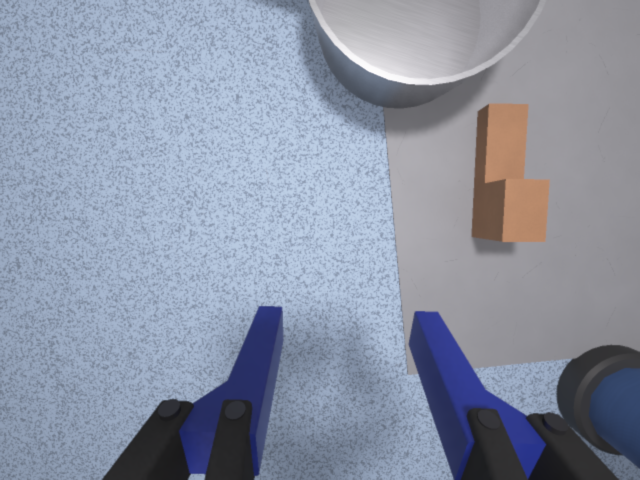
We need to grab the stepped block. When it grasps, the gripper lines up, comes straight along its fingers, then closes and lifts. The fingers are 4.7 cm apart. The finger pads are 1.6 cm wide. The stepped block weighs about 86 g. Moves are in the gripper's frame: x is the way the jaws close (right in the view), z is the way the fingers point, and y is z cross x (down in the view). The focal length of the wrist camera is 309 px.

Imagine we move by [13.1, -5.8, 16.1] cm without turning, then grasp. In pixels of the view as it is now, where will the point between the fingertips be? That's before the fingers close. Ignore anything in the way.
[512, 128]

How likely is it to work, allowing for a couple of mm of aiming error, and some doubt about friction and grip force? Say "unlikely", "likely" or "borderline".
unlikely
